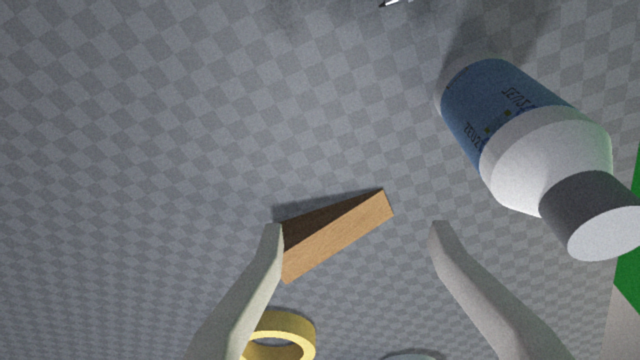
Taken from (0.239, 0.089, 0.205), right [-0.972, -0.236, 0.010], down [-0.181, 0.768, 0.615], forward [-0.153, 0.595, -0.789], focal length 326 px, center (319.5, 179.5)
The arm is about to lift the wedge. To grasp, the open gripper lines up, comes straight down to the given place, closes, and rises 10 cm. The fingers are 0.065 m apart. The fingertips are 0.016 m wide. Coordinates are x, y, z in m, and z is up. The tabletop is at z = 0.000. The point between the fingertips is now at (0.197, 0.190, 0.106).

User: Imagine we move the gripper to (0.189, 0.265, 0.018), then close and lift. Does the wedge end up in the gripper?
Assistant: No
